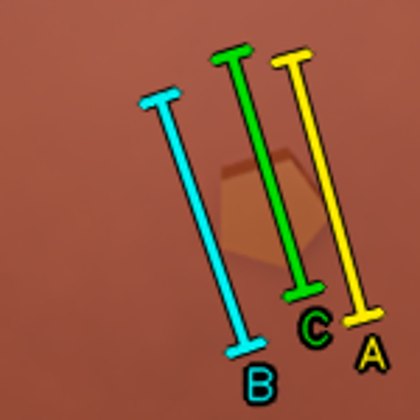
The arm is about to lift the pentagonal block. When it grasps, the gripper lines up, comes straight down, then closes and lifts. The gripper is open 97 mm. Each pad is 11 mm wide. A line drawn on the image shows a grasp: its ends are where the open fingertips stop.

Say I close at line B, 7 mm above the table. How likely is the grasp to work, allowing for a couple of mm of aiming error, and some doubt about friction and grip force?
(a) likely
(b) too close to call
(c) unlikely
c
